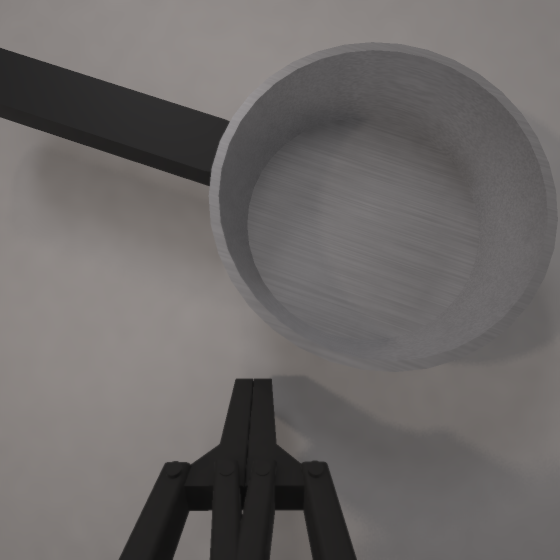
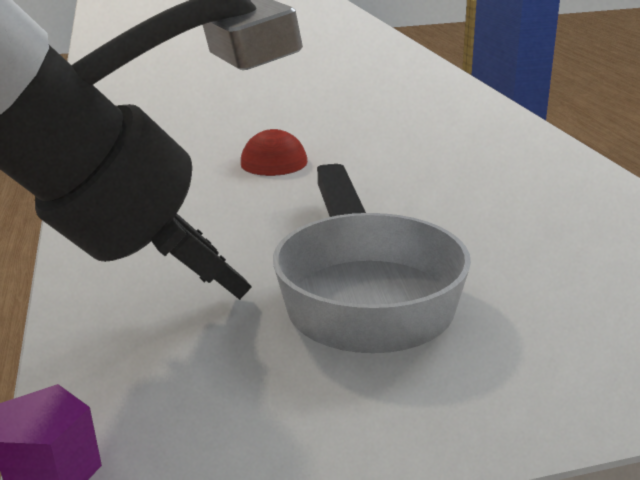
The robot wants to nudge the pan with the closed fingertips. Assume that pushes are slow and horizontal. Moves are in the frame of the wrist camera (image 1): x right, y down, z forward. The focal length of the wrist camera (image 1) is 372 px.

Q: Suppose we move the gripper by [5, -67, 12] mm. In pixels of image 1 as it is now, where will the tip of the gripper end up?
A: [266, 223]

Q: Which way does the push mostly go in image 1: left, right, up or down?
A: up

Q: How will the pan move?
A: It slides, and turns clockwise by about 20° (seen from above).
